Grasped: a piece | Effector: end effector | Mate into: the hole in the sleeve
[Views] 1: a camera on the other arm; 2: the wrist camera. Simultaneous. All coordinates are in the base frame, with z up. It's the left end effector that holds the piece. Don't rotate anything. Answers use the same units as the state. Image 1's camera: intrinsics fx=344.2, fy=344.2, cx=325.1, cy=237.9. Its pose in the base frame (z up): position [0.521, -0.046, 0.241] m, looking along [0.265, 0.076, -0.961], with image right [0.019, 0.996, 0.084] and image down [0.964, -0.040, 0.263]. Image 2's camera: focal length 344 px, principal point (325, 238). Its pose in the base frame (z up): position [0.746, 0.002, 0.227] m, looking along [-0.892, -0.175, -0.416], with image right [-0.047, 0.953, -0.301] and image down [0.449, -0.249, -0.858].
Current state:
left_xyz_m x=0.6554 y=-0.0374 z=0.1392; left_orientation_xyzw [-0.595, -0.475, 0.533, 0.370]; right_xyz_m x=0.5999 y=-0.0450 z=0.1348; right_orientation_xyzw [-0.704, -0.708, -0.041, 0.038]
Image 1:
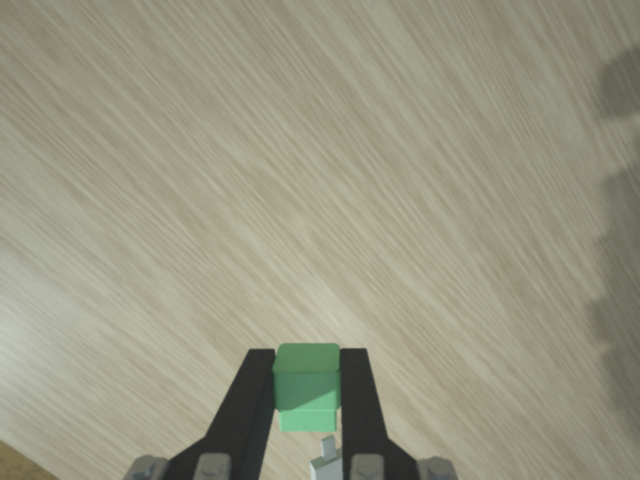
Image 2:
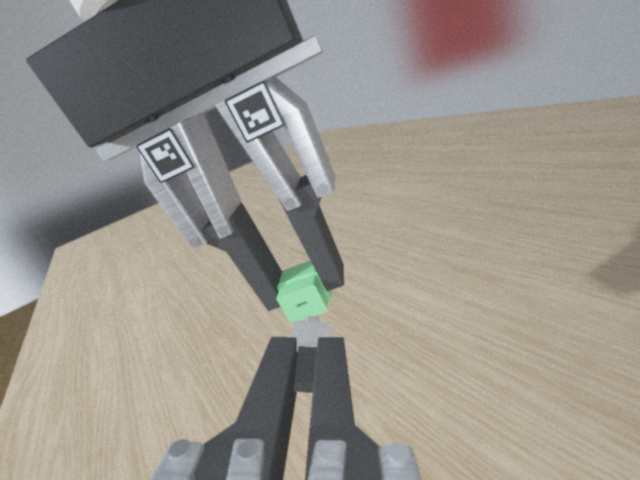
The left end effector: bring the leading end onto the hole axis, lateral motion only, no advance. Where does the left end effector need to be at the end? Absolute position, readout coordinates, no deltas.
x=0.6554 y=-0.0438 z=0.1398
